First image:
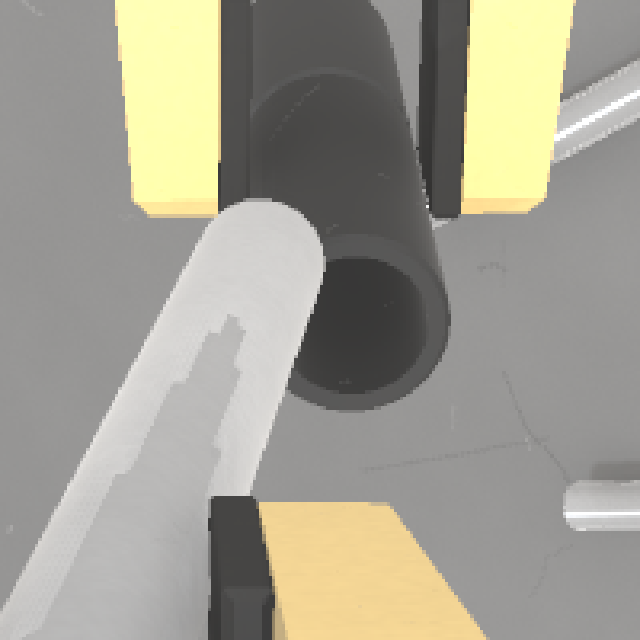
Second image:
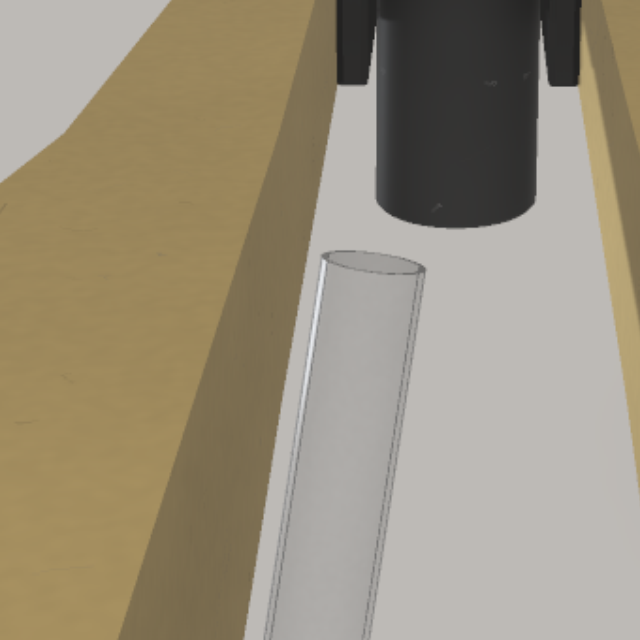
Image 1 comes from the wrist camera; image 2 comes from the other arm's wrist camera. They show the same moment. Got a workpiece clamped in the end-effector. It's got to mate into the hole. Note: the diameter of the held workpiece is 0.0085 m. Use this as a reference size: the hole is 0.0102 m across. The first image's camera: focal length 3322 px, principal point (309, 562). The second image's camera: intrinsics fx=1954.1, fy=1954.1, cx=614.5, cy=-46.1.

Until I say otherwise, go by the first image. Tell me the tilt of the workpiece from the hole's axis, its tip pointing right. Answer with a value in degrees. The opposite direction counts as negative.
6
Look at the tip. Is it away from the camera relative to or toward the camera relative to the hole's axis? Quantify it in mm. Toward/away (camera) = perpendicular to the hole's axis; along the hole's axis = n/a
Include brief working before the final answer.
The first image: tip at (260, 262), hole at (354, 326)
The second image: tip at (373, 262), hole at (456, 201)
Let g be the gap along the axis, d the offset away from the first image's camera, and s the offset to the right in the first image
s ≈ -5.7 mm
In the first image it looks -5.1 mm out along the axis: 0.42 g + 0.91 d + 0.03 s = -5.1
In the second image it looks 4.9 mm out along the axis: 0.94 g - 0.34 d + 0.05 s = 4.9
Solving: g = 3.0 mm, d = -6.8 mm
Answer: 6.8 mm toward
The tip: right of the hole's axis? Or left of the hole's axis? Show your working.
Tip at (260, 262), hole at (354, 326)
Gap along the axis ≈ 3.0 mm
Pushed straight in, it lands at (258, 244)
Its miss has a component of 83.9 px left
Scale that way ≈ 14.83 px/mm
Offset = 83.9 / 14.83 = 5.7 mm
Answer: left
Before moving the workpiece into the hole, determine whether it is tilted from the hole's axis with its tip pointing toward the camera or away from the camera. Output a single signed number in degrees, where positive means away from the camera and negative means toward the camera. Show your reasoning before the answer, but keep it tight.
If it were straight, the workpiece would be seen about 24° from end-on
It's seen about 13° from end-on
Its rear end leans 24 - 13 = 11° toward the camera, so its tip points away from the camera
Answer: 11
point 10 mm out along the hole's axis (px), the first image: (364, 390)
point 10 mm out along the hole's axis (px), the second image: (454, 313)
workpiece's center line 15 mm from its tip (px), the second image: (345, 446)
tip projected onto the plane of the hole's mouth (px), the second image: (373, 227)
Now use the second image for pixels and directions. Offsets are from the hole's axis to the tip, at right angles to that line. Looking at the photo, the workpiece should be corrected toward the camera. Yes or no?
No
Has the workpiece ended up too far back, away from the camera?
No
